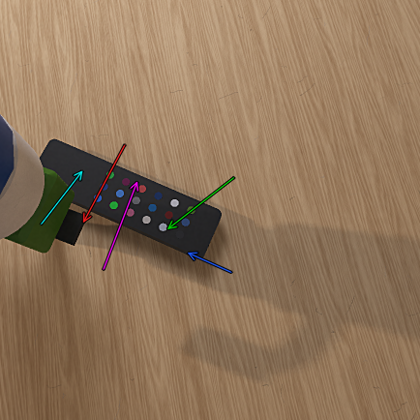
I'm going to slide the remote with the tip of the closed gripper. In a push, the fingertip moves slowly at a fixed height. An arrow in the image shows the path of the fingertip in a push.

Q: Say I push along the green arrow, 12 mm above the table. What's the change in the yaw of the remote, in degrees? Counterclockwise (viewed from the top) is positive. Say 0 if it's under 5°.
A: -23
